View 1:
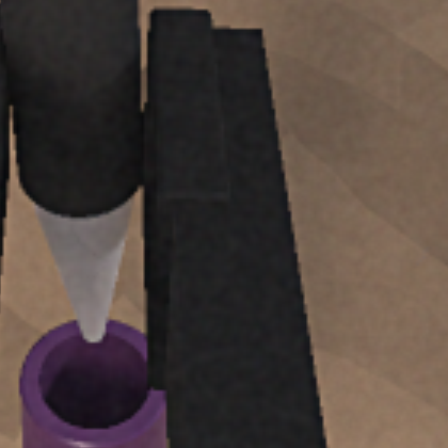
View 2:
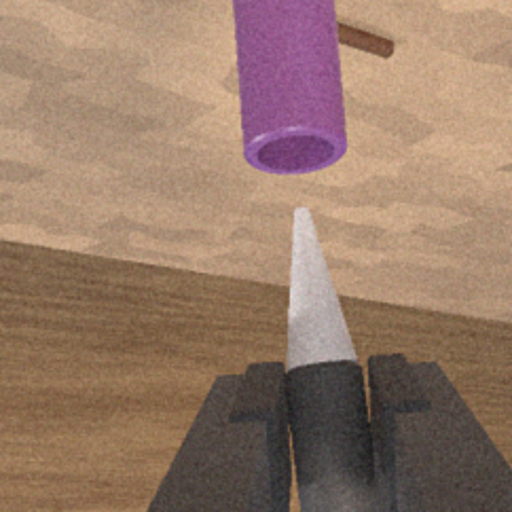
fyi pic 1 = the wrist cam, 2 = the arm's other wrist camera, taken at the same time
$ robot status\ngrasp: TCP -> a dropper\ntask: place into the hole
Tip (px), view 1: (93, 333)
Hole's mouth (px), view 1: (94, 379)
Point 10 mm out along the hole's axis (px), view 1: (95, 333)
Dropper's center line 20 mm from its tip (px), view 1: (84, 214)
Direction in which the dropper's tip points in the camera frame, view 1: [0.05, 0.70, 0.71]
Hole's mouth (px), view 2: (295, 153)
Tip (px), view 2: (301, 209)
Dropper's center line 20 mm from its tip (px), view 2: (317, 330)
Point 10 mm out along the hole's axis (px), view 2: (300, 211)
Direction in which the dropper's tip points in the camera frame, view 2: [-0.13, -0.99, 0.05]
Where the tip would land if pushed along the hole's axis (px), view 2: (296, 153)
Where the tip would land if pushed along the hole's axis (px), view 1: (93, 379)

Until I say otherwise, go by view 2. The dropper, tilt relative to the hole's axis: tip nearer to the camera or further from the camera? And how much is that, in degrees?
Nearer, 6°

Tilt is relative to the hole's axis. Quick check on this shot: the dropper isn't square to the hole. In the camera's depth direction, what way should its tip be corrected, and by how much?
Away from the camera, 6°

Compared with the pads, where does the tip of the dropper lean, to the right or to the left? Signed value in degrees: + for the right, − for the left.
-4

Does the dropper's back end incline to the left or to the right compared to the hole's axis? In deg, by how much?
Right, 3°

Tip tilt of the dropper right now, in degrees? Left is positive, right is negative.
+3°

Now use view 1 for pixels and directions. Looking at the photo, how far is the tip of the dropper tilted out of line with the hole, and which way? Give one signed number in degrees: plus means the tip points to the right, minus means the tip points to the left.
3°
